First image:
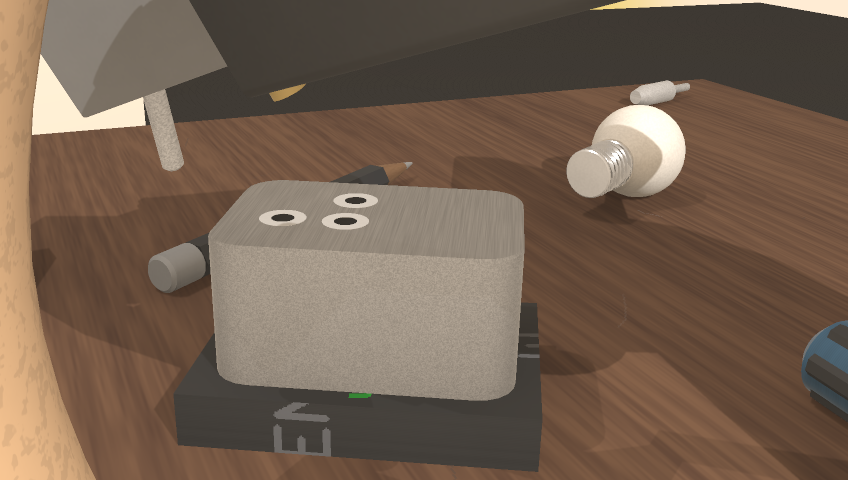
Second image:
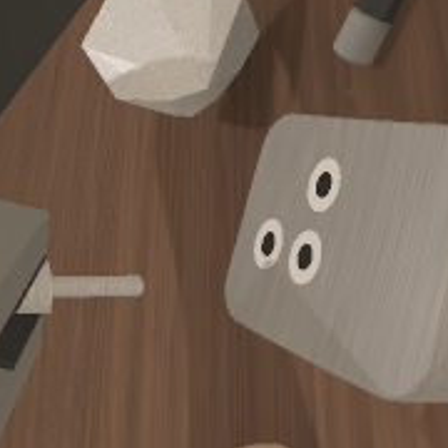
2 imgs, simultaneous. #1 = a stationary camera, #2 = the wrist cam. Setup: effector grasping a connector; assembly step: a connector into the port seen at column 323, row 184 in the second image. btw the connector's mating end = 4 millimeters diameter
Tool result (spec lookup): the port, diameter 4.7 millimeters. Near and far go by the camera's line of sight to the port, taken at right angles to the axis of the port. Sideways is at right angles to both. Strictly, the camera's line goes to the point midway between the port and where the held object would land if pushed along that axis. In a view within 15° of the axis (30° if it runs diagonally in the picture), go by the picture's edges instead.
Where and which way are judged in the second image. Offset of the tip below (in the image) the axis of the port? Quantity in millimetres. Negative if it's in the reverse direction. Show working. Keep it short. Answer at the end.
Tip at x=141, y=285, port at x=323, y=184
Gap along the axis ≈ 14.5 mm
Pushed straight in, it lands at x=209, y=299
Its miss has a component of 134.2 px down in the image
Scale that way ≈ 5.32 px/mm
Offset = 134.2 / 5.32 = 25.2 mm
Answer: +25.2

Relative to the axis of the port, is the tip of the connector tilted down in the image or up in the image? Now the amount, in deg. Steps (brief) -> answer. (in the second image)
Tip at x=141, y=285
20 mm back along its center line: x=36, y=286
If it were straight, that would be at x=41, y=261
The difference has a component of 26.7 px down in the image
At about 5.21 px/mm, that's 26.7 / 5.21 = 5.1 mm
Its rear end leans asin(5.1 / 20) = 15° that way, so its tip points up in the image
Answer: Up, 15°

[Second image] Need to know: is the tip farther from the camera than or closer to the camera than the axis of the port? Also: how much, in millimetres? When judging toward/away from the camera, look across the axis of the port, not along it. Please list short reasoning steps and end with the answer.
The second image: tip at x=141, y=285, port at x=323, y=184
The first image: tip at x=173, y=167, port at x=355, y=200
Let g be the gap along the axis, d the offset away from the second image's camera, and s the offset downward in the second image
s ≈ 25.2 mm
In the second image it looks 27.7 mm out along the axis: 0.84 g + 0.53 d - 0.05 s = 27.7
In the first image it looks -33.3 mm across the axis (right is positive): -1.0 d - 0.08 s = -33.3
Solving: g = 14.7 mm, d = 31.3 mm
Answer: Farther, 31.3 mm
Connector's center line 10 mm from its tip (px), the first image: x=161, y=119
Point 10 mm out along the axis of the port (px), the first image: x=355, y=155
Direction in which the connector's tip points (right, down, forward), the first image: [0.07, 0.80, 0.59]
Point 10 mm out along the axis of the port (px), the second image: x=273, y=172
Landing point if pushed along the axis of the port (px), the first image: x=179, y=240

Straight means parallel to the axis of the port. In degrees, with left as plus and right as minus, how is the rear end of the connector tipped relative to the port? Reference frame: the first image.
+8°

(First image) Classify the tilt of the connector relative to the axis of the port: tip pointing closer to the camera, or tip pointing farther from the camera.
Farther

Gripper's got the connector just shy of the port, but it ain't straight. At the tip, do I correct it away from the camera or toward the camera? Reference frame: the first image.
Toward
